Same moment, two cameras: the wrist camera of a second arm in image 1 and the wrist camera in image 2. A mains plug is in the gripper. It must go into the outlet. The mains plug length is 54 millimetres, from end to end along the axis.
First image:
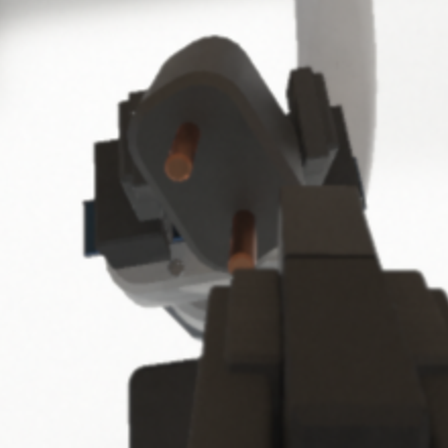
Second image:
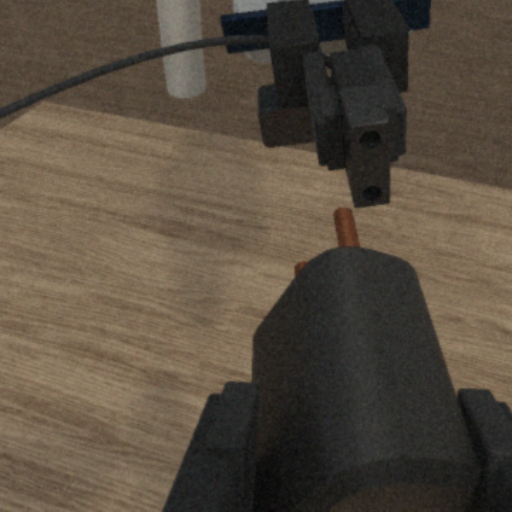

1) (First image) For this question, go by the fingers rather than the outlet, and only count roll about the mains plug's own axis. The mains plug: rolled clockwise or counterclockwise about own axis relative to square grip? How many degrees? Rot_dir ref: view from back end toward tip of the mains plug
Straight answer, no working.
27° clockwise
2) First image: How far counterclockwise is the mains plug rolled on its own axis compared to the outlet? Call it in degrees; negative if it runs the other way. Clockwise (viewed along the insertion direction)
-33
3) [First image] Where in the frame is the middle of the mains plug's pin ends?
[209, 218]
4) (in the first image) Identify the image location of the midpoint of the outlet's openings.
[317, 297]
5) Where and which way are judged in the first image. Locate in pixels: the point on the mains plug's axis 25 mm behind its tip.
[219, 159]
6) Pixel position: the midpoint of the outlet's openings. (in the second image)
[371, 168]
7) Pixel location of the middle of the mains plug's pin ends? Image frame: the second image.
[322, 240]
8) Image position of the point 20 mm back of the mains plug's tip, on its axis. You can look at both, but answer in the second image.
[333, 319]
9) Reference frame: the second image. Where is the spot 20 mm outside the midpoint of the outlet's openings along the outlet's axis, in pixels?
[387, 223]
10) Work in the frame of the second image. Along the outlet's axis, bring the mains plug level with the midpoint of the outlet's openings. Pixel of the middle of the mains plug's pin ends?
[312, 176]
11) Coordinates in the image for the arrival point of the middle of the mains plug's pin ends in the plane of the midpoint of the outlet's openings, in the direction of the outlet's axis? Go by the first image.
[197, 296]
